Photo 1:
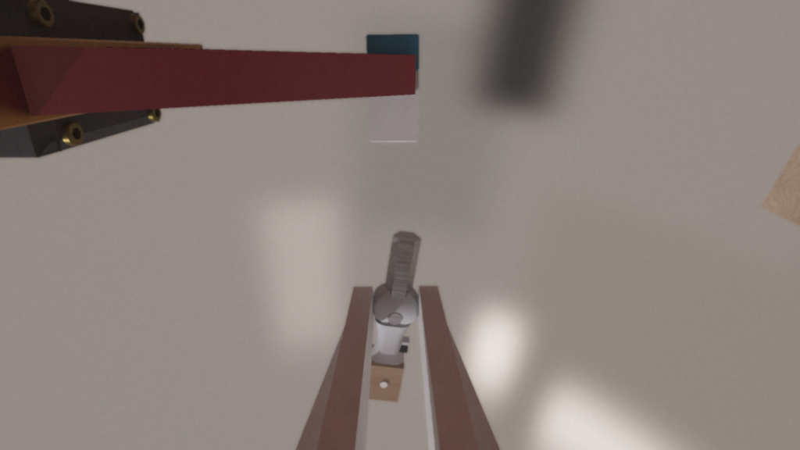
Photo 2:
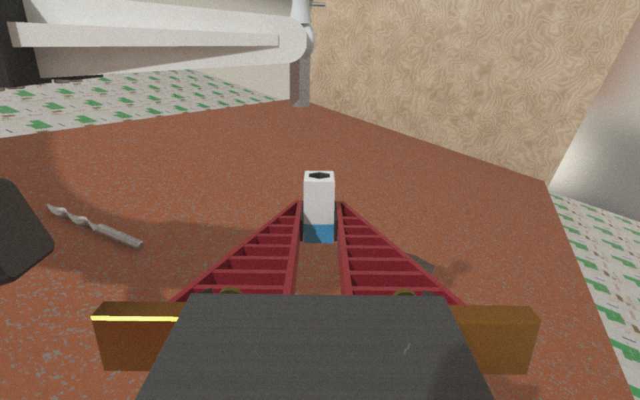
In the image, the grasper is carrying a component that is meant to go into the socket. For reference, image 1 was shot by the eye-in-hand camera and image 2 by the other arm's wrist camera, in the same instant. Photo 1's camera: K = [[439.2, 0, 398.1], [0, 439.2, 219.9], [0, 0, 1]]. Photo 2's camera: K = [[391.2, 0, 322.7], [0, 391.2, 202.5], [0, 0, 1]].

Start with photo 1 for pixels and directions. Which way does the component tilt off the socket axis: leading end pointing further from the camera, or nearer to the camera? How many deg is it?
1° nearer
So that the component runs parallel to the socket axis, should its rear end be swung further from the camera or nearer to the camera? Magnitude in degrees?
1° nearer
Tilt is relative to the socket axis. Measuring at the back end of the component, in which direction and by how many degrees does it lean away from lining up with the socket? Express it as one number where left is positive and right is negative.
+9°
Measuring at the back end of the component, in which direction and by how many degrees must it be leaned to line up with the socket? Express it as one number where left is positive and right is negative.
-9°
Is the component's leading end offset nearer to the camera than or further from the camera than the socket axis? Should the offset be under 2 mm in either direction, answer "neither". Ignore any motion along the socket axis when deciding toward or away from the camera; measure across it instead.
nearer
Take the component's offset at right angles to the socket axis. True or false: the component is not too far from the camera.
True
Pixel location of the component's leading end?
(407, 236)
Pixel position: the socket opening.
(393, 138)
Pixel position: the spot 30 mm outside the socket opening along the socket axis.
(394, 247)
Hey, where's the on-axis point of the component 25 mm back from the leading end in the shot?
(393, 317)
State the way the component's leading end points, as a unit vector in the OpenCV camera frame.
[0.15, -0.91, -0.38]
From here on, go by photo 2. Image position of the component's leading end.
(299, 104)
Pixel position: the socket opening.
(319, 175)
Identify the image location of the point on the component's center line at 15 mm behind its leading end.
(300, 58)
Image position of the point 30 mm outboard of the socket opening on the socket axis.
(320, 86)
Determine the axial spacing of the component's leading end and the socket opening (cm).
2.39
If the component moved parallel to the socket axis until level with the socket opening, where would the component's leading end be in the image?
(300, 172)
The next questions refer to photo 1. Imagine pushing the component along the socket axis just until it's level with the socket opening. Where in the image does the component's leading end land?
(407, 143)
